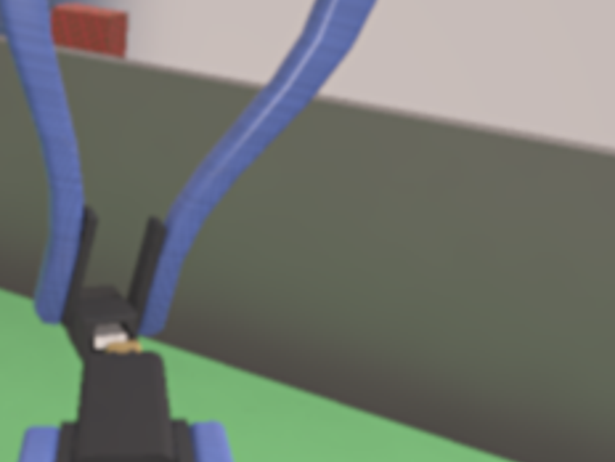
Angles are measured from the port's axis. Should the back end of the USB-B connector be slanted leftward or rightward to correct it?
It should be slanted rightward.
